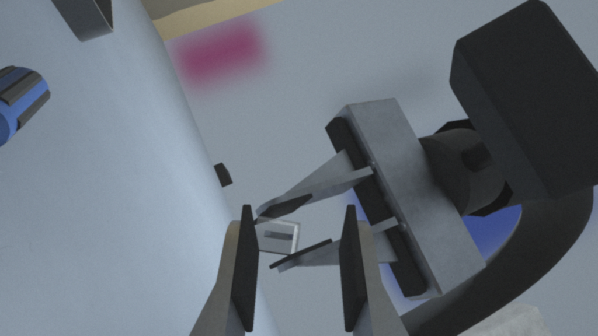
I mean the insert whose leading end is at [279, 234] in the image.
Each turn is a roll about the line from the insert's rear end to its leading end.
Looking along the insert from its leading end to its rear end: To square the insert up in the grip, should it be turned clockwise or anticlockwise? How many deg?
Anticlockwise, 31°
